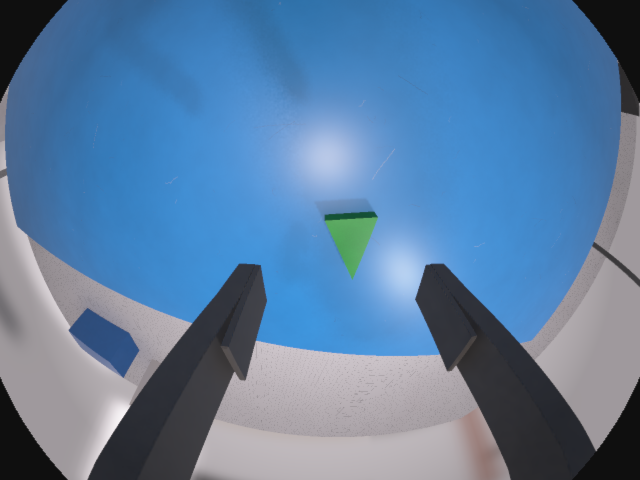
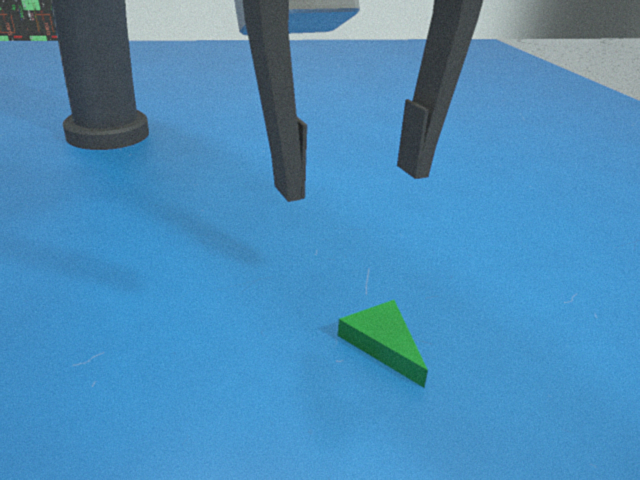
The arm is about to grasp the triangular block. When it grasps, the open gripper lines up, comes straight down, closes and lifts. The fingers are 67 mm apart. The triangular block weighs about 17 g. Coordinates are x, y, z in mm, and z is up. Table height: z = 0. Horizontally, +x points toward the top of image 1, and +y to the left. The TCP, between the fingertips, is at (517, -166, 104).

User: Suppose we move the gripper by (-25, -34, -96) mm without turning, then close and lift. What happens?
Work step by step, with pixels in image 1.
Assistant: Open fingertips: (332, 237) and (406, 237)
Their height above the table: 8 mm
Way in: a finger hits the triangular block at (332, 238).
Answer: A finger hits the triangular block on the way in.

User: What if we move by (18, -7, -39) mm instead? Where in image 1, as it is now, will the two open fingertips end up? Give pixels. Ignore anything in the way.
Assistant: (290, 212) and (411, 214)

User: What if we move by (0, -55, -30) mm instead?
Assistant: (380, 248) and (475, 248)

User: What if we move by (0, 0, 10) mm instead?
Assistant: (258, 299) and (428, 297)

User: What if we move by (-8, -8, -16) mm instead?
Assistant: (290, 277) and (419, 275)
